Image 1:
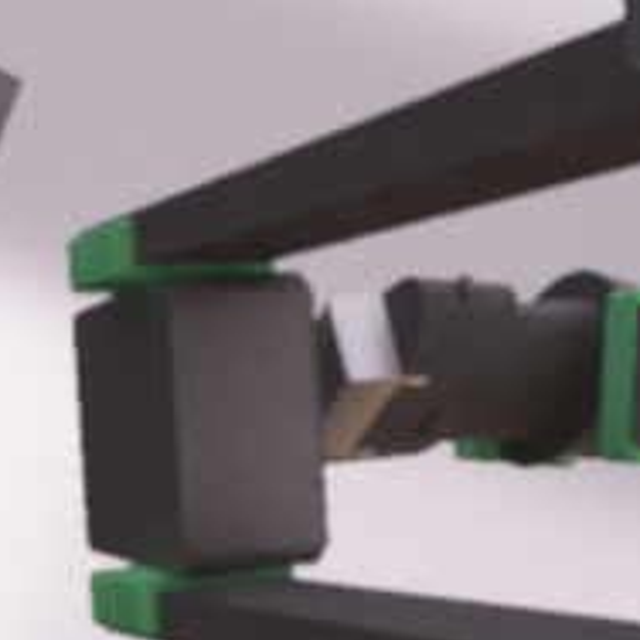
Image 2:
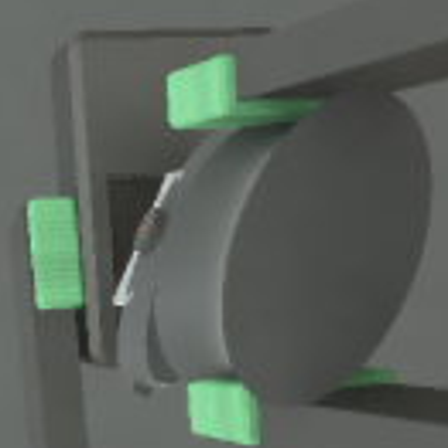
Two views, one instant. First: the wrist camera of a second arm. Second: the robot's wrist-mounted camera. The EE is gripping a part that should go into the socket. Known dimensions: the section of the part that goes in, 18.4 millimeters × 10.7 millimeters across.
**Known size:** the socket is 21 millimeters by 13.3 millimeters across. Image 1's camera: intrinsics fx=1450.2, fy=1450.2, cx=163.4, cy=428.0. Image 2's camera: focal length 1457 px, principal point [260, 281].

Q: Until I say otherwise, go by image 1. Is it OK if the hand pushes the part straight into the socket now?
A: No. Twist the part 28° counterclockwise, as seen from its tail end. Then guide it straight in.
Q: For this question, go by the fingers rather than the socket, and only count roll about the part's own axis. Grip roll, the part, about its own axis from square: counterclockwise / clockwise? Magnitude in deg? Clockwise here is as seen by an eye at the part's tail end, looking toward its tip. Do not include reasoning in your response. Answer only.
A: 28° clockwise
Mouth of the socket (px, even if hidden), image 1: [274, 382]
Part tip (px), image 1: [313, 379]
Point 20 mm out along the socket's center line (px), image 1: [436, 373]
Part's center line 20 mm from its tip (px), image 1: [474, 375]
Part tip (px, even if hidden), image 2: [174, 253]
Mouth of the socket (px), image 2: [166, 254]
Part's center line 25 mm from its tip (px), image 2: [235, 250]
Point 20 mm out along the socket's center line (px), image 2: [207, 251]
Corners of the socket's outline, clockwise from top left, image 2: [112, 179], [209, 174], [219, 327], [123, 335]
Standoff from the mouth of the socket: 4.7 mm
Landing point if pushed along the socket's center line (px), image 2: [166, 254]
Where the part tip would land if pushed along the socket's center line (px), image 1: [274, 381]
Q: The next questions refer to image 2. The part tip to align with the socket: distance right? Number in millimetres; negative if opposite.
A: 0.1
